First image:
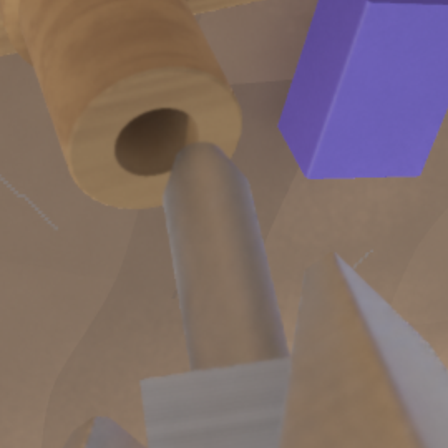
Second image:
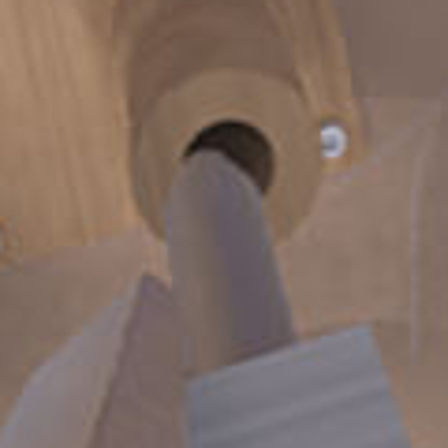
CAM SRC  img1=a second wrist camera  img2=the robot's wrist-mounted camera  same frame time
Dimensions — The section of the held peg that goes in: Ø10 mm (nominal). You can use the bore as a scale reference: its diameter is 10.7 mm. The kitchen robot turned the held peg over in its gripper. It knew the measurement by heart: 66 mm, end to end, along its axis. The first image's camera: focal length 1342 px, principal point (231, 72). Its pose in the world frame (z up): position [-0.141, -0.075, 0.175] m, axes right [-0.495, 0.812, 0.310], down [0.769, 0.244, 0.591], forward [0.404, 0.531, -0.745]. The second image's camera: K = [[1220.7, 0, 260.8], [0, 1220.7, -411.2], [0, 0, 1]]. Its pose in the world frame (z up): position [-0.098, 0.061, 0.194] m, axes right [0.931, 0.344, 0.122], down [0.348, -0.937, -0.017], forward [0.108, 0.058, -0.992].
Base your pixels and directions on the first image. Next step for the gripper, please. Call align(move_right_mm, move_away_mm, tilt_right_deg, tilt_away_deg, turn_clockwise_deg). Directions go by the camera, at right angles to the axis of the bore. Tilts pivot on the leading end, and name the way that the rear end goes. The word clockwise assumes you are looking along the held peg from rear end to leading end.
align(-3.8, 1.7, 9, 2, 0)
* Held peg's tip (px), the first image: (199, 159)
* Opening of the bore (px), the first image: (156, 142)
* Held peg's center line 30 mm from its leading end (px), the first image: (240, 363)
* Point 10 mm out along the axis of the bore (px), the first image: (180, 197)
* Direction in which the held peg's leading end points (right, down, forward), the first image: [-0.15, -0.63, 0.76]
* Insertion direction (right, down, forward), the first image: [-0.31, -0.59, 0.74]
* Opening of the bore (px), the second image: (228, 167)
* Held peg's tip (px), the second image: (205, 175)
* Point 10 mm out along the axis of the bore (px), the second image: (237, 210)
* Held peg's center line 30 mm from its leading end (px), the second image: (249, 394)
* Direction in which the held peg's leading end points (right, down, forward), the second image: [-0.17, -0.14, 0.98]
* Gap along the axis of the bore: 7.4 mm
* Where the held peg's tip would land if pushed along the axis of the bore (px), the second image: (200, 145)
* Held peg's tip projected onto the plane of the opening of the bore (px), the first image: (181, 120)

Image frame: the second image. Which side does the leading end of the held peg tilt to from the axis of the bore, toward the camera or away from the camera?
Toward

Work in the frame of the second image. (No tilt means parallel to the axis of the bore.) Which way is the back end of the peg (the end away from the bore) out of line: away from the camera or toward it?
Away from the camera
